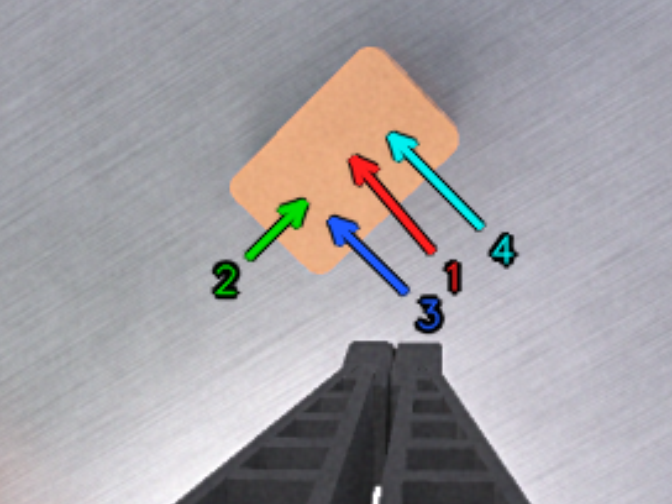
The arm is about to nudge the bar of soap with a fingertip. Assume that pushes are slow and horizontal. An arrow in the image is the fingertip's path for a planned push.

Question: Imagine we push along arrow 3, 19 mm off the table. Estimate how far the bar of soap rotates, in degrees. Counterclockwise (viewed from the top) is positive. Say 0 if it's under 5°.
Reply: -24
